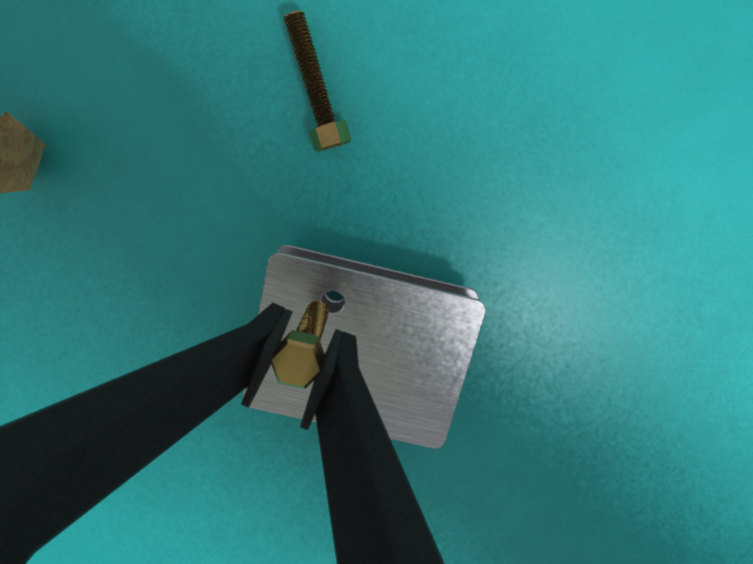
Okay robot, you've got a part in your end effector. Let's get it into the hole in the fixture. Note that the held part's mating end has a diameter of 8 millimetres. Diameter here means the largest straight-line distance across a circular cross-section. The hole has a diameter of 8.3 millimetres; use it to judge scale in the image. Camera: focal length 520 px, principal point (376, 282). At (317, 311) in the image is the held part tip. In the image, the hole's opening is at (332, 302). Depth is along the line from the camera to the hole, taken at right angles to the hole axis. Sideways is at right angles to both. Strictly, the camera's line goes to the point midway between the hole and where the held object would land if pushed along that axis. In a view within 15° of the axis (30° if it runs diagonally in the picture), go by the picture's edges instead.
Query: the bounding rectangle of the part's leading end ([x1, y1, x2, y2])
[306, 300, 328, 321]
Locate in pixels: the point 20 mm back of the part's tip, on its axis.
(309, 330)
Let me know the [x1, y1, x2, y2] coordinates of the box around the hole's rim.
[320, 291, 343, 313]
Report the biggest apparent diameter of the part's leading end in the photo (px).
22
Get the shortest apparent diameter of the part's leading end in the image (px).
21
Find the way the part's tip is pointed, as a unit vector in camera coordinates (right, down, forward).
[0.01, -0.24, 0.97]
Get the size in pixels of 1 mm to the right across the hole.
2.8
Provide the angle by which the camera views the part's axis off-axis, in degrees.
19
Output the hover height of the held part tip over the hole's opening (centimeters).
0.75
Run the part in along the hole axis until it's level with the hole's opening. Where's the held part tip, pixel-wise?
(320, 304)
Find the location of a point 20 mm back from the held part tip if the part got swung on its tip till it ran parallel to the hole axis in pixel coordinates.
(309, 331)
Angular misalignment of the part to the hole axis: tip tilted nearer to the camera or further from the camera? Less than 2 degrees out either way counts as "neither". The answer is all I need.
neither
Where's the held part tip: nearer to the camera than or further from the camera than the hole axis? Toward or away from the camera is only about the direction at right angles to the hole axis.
further
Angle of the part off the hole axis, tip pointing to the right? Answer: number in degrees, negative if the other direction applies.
0
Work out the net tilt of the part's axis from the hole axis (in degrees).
1
